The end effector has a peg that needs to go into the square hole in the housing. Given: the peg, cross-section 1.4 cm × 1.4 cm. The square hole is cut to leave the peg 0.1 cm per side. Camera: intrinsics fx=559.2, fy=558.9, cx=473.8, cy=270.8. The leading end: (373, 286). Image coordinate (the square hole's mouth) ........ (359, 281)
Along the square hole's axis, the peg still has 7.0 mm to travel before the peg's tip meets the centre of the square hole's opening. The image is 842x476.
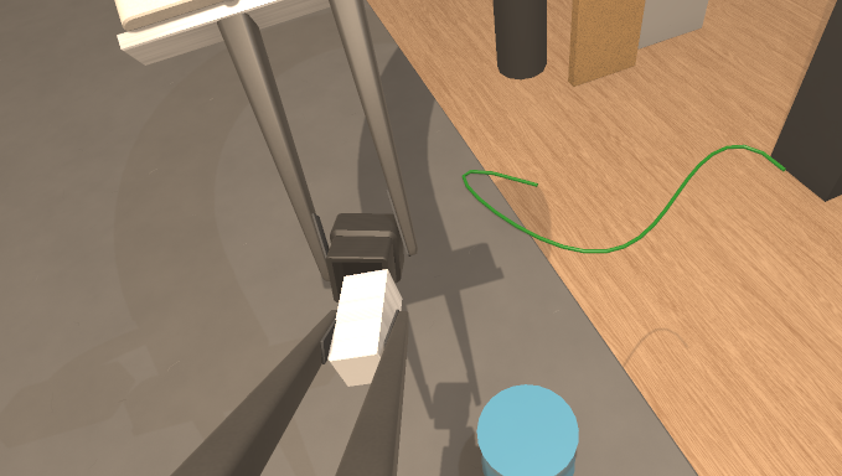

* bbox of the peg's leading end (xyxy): [346, 269, 400, 302]
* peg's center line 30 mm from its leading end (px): (362, 366)
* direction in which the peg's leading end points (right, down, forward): [-0.01, -0.73, 0.69]
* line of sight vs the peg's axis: 48.7 degrees
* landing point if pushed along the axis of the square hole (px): (377, 272)
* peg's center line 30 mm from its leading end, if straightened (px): (356, 357)
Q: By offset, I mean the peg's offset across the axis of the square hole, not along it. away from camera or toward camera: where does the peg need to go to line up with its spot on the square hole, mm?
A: away from camera, 6 mm
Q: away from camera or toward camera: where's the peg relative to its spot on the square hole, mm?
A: toward camera, 6 mm
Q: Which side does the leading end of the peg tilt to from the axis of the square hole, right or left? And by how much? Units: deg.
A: left, 4.1 degrees
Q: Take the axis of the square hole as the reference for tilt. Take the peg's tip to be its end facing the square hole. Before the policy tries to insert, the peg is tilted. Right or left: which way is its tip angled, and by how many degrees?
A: Left, 4.1 degrees
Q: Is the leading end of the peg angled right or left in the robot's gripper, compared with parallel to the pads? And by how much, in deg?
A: left, 1.9 degrees
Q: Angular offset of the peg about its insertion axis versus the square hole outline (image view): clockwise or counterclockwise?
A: counterclockwise
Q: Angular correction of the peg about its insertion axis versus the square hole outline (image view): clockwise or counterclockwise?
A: clockwise
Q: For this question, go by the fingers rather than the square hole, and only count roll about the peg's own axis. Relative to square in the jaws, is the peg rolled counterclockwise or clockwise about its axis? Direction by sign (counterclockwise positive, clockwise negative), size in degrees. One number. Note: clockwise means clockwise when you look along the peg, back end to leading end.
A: 13.3
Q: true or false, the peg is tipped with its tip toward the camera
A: true
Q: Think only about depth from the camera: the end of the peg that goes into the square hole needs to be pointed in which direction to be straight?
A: Away from the camera
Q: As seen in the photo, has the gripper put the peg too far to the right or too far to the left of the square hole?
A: It has put it too far to the right.
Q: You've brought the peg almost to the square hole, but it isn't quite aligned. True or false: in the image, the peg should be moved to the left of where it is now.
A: True
